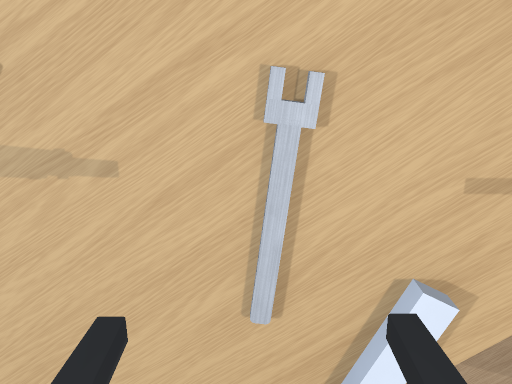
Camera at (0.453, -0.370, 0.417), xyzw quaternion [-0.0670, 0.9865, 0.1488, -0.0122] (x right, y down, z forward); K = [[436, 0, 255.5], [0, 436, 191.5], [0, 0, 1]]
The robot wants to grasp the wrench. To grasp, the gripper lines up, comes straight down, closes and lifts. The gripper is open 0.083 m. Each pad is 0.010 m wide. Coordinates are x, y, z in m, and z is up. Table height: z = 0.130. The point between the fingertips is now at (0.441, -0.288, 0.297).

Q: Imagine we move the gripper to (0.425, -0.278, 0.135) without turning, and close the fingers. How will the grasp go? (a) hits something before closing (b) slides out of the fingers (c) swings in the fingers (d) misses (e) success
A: e

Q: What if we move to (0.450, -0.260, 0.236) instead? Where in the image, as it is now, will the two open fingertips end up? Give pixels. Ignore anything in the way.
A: (141, 299) and (317, 297)

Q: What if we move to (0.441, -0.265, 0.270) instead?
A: (143, 339) and (354, 337)
